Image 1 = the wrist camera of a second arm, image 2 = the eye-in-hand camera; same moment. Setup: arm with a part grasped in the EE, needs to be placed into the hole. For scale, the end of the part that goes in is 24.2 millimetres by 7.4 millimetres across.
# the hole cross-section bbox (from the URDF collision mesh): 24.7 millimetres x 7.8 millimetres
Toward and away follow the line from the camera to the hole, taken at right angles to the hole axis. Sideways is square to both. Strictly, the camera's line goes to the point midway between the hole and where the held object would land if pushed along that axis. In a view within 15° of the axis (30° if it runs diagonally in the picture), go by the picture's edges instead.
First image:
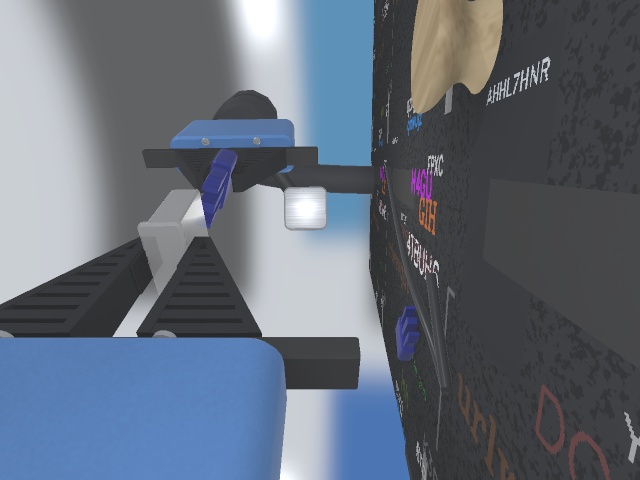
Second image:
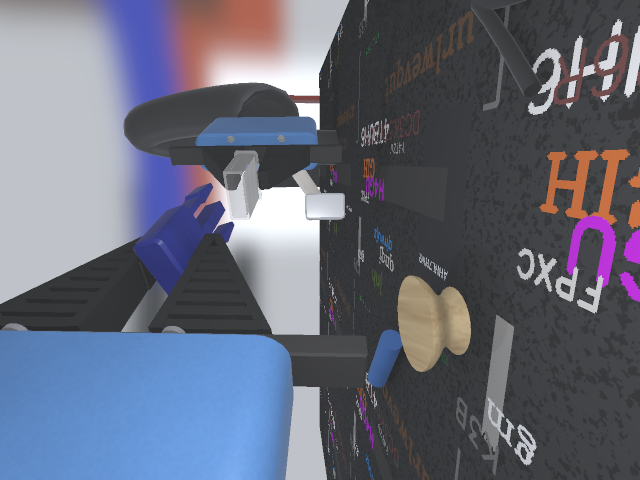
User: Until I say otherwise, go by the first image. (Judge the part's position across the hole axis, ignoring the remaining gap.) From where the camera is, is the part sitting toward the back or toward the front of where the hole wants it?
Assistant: back
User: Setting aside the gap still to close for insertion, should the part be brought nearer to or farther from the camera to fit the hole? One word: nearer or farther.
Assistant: nearer
